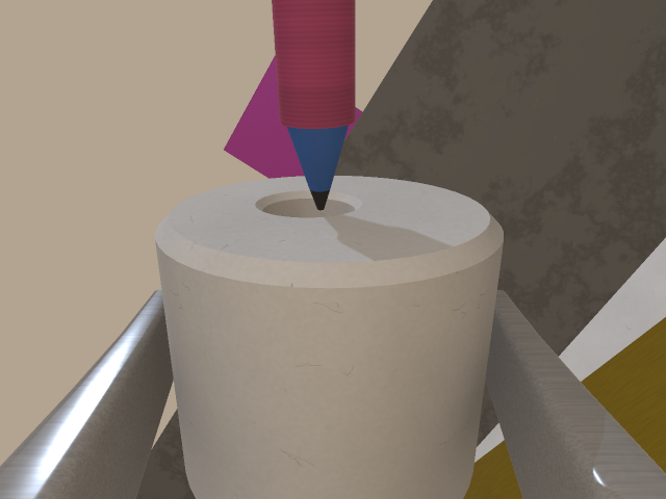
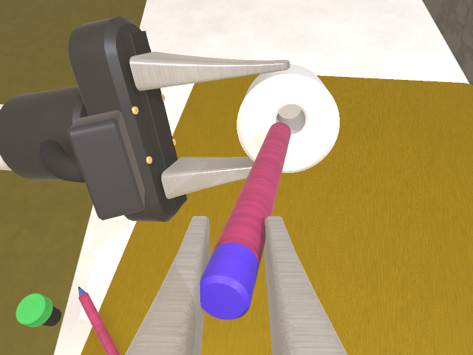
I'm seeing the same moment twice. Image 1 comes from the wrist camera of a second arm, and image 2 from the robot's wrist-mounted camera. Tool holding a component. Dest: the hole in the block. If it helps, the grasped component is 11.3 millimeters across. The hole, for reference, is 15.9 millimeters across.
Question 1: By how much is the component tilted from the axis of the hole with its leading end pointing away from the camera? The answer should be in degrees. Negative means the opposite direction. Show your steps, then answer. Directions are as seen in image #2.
Leading end at [282, 125]
50 mm back along its center line: [271, 157]
If it were straight, that would be at [283, 159]
The difference has a component of 2.4 px towards the camera
At about 2.27 px/mm, that's 2.4 / 2.27 = 1.1 mm
Its tail end leans asin(1.1 / 50) = 1° that way, so its leading end points away from the camera
Final answer: 1
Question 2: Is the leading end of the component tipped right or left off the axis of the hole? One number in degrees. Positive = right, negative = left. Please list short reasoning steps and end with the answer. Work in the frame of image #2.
Leading end at [282, 125]
50 mm back along its center line: [271, 157]
If it were straight, that would be at [283, 159]
The difference has a component of 11.9 px left
At about 2.45 px/mm, that's 11.9 / 2.45 = 4.9 mm
Its tail end leans asin(4.9 / 50) = 6° that way, so its leading end points right
Final answer: 6
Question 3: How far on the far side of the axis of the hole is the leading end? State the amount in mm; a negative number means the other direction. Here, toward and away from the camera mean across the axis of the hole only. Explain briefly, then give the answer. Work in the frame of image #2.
Image #2: leading end at [282, 125], hole at [290, 120]
Image #1: leading end at [320, 209], hole at [309, 202]
Let g be the gap along the axis, d the offset away from image #2's camera, and s the offset to the right in image #2
s ≈ -4.8 mm
In image #2 it looks 2.0 mm out along the axis: 0.26 g + 0.96 d + 0.05 s = 2.0
In image #1 it looks -1.0 mm out along the axis: 0.97 g - 0.02 d + 0.25 s = -1.0
Solving: g = 0.3 mm, d = 2.3 mm
Final answer: 2.3
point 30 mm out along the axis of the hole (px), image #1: [306, 8]
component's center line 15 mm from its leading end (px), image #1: [317, 114]
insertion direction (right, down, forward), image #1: [0.00, 0.94, 0.35]
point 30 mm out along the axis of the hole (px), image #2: [292, 137]
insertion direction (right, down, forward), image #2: [0.12, -0.41, 0.90]
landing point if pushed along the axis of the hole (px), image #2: [282, 125]
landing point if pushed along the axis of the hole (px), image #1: [320, 210]
